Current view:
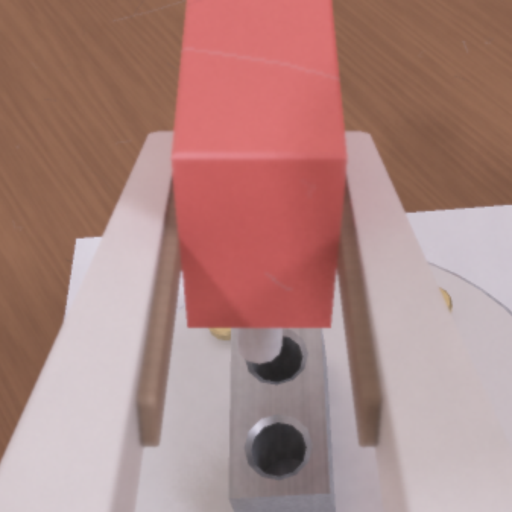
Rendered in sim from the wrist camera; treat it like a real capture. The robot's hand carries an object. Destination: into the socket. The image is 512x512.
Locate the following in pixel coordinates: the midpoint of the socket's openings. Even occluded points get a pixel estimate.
[277, 399]
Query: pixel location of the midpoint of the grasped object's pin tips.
[259, 298]
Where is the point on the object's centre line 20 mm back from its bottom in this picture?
[259, 168]
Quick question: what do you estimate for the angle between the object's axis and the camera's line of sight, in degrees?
37°
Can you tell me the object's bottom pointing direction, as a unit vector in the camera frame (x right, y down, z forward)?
[0.00, 0.71, 0.71]
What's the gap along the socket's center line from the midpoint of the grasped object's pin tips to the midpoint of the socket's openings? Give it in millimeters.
18.5 mm
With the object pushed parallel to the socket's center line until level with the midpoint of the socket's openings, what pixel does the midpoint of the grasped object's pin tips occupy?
[277, 375]
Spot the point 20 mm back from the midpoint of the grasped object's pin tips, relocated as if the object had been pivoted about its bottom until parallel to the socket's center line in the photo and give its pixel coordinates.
[232, 185]
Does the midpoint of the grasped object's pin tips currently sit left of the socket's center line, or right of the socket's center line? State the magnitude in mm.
right, 0.7 mm
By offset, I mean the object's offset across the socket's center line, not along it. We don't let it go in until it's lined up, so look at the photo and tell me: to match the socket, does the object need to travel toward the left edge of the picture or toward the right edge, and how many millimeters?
Toward the left edge, 0.7 mm
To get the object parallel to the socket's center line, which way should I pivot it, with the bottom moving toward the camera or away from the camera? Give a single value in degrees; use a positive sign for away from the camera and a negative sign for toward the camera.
4
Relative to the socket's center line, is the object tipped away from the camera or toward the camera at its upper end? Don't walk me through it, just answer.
away
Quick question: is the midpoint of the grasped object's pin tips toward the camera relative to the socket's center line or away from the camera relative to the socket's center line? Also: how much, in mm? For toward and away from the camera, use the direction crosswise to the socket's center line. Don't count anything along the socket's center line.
away, 3.1 mm
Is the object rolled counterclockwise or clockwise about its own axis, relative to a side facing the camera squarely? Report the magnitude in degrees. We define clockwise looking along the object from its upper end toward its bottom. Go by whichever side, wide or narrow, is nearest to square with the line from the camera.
0°
